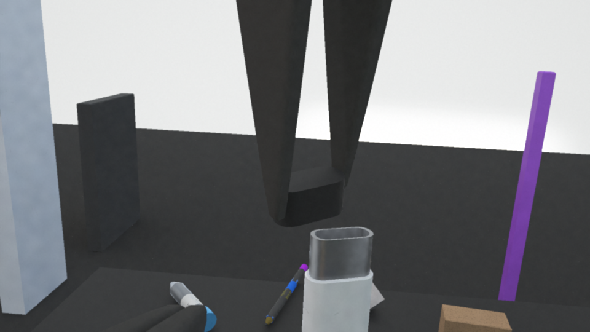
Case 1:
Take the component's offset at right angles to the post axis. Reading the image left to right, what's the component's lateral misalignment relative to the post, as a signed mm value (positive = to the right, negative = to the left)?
-14.5 mm

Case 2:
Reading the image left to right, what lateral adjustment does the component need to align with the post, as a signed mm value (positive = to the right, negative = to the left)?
+14.5 mm

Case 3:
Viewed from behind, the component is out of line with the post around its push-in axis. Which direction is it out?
Counterclockwise

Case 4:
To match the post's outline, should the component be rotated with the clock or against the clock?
with

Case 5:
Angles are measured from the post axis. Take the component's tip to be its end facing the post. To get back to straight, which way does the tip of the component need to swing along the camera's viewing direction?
Toward the camera

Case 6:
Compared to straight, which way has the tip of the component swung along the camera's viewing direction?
Away from the camera

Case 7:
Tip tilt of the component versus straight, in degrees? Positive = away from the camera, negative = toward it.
+12°

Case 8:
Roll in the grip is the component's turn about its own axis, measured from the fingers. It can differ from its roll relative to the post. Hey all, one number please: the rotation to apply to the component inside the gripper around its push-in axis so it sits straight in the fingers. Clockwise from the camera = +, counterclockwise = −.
-17°

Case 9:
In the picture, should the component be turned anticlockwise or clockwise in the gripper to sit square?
anticlockwise

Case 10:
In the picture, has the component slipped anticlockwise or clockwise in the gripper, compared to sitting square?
clockwise
